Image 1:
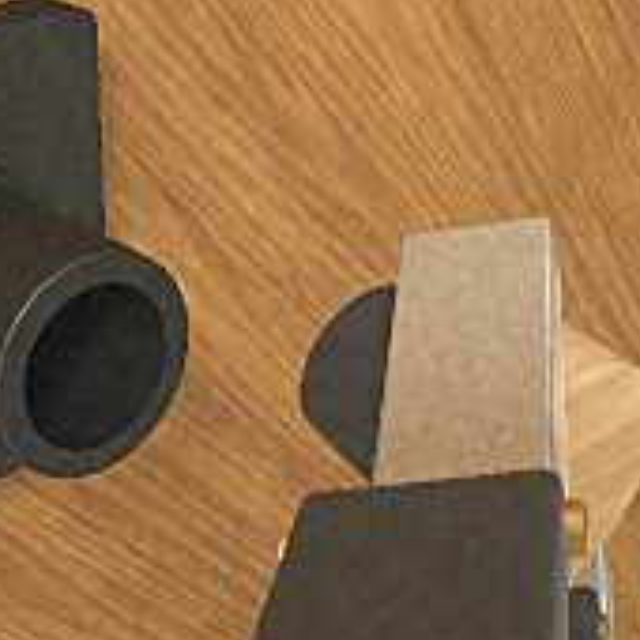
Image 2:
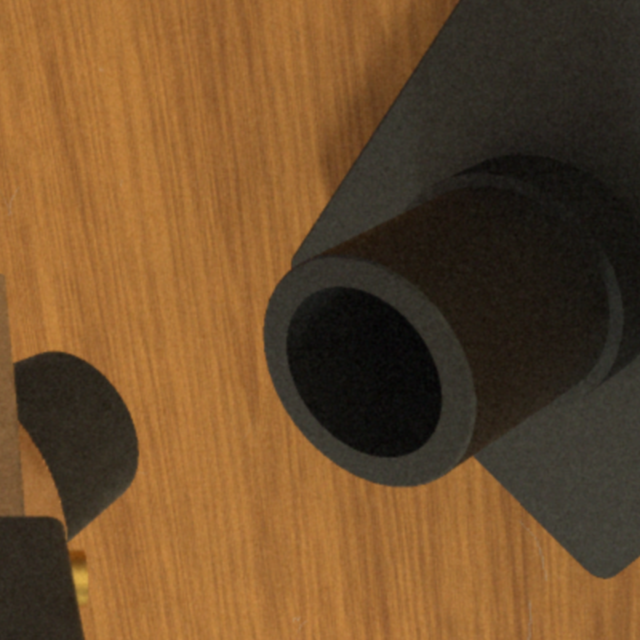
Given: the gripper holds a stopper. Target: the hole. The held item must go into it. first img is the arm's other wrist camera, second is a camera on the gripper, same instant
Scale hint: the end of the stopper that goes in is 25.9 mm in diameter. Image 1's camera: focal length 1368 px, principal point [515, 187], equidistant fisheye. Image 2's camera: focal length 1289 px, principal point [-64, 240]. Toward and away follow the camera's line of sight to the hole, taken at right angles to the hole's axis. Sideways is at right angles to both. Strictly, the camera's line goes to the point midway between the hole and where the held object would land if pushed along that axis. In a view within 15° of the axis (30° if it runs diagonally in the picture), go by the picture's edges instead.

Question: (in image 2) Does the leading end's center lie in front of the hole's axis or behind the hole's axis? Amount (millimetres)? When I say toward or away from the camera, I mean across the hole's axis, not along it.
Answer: 15.1 mm behind

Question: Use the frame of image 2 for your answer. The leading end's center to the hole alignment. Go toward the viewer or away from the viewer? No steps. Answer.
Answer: toward

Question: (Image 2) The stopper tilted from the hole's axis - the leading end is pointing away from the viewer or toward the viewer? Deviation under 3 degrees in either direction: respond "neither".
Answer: away

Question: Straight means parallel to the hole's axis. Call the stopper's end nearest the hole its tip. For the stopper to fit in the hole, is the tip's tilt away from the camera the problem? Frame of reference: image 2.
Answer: Yes

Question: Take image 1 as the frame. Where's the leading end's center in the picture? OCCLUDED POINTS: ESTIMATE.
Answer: [366, 360]

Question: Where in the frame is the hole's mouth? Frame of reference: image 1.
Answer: [97, 368]

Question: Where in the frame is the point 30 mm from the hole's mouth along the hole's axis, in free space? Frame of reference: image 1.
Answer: [233, 450]

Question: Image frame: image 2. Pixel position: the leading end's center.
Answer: [73, 427]

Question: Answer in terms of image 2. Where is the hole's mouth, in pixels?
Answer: [359, 372]

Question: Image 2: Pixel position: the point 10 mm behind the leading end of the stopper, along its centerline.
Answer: [26, 455]

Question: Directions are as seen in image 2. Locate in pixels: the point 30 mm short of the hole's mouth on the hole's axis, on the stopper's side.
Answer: [219, 453]

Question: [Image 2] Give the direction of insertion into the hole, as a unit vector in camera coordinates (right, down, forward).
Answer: [0.79, -0.30, 0.53]

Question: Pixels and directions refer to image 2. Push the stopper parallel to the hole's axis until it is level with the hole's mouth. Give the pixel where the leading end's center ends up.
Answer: [253, 334]

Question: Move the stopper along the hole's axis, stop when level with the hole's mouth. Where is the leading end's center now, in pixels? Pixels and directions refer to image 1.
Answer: [181, 270]

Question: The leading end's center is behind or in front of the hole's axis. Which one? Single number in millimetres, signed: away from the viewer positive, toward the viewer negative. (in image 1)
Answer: 5.6

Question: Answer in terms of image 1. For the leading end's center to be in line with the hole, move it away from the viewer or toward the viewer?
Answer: toward
